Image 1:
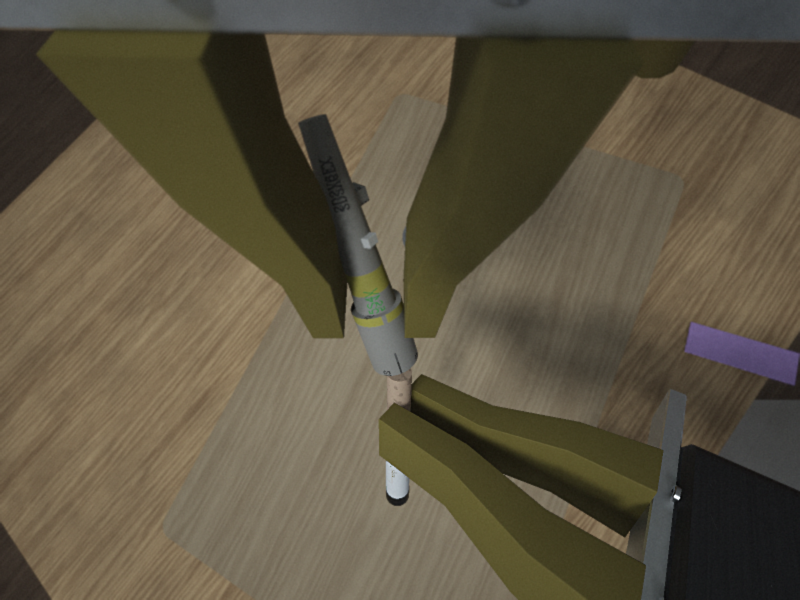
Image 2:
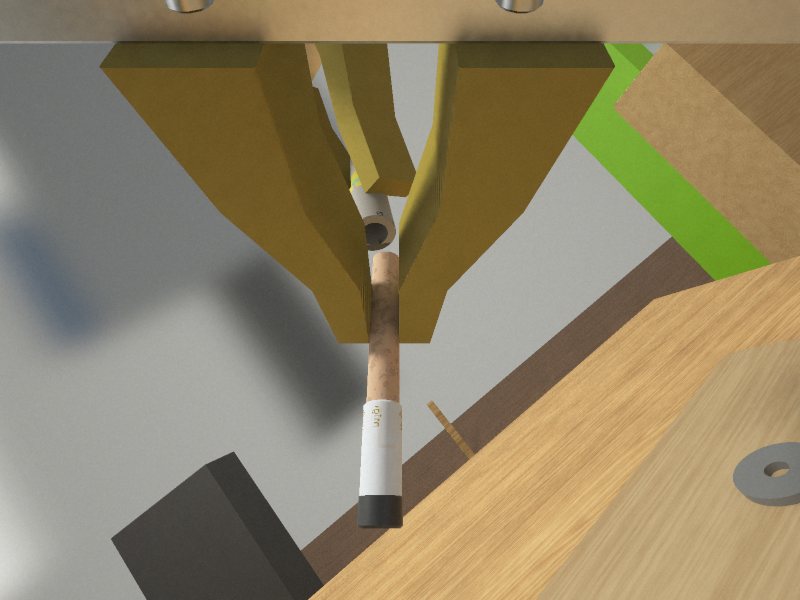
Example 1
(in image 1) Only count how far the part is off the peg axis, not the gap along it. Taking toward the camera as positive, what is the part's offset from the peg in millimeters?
4 mm

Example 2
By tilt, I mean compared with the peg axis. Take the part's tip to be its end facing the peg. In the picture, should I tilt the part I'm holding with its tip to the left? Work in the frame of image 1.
Yes

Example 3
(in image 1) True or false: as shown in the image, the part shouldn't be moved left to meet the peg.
True

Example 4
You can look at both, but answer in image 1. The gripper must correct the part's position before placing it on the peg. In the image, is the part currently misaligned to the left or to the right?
To the left

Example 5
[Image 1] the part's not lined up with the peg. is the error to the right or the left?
to the left
